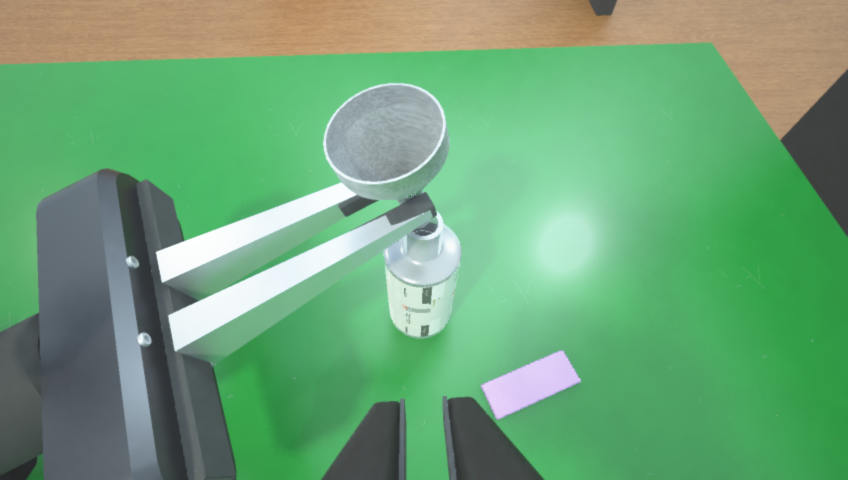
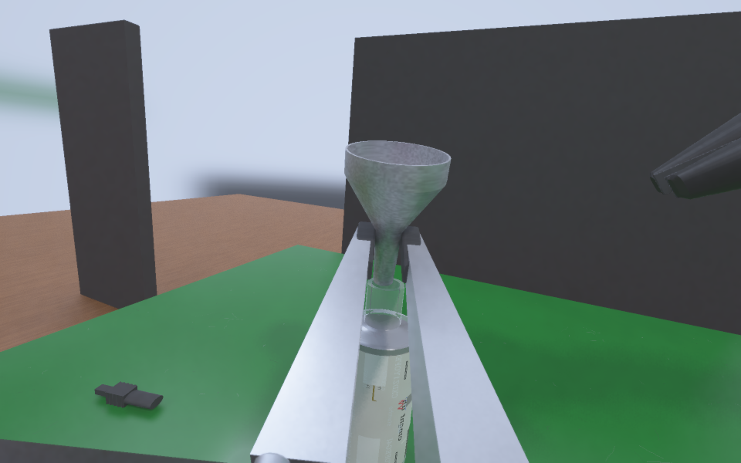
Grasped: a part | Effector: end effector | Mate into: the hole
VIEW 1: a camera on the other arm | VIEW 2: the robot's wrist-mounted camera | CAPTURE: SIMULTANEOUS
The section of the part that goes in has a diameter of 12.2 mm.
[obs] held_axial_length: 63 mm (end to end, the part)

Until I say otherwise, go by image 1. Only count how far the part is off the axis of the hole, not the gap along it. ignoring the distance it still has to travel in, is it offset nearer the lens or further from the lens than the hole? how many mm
further from the lens, 1 mm

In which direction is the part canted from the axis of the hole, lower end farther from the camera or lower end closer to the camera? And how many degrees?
farther, 7°

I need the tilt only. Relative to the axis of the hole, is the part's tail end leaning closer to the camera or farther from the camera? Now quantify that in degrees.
closer, 7°

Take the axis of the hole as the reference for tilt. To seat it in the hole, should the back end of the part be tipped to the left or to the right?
right

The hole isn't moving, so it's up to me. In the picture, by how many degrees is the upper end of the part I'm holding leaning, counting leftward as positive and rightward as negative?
12°
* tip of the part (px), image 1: (419, 218)
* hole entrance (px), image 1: (423, 223)
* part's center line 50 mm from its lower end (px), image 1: (392, 153)
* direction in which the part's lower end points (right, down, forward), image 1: [0.19, 0.43, 0.88]
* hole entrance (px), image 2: (385, 283)
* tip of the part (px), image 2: (382, 280)
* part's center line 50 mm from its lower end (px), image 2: (394, 182)
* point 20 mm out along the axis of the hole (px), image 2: (389, 244)
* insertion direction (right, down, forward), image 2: [-0.08, 0.97, 0.21]
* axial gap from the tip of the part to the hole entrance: 2 mm
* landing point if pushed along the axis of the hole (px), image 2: (382, 283)
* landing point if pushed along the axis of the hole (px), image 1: (419, 221)

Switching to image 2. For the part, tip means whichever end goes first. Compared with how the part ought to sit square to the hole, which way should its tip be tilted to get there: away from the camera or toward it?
Toward it

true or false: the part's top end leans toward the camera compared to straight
true

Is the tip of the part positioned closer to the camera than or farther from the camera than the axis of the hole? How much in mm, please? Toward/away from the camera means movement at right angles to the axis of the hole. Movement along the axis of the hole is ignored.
closer, 1 mm
